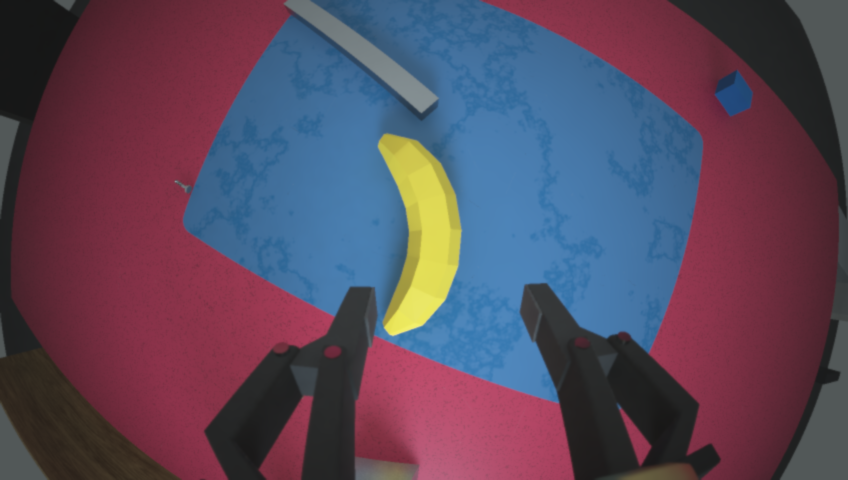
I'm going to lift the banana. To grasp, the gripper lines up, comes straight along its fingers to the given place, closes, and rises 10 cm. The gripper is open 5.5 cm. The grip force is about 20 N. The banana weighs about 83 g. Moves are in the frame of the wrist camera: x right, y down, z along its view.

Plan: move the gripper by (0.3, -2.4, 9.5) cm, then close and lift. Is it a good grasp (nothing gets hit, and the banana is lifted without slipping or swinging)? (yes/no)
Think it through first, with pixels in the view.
Open fingertips: (402, 238) and (483, 237)
Their height above the table: 1.0 cm
Way in: clear.
The fingers overlap it by 2.5 cm from their tips.
Width at the pads: 3.4 cm
Once gripped, the pads press on it head-on.
Weight: about 83 g
Center of mass: (422, 231)
The pads can hold that.
Answer: yes
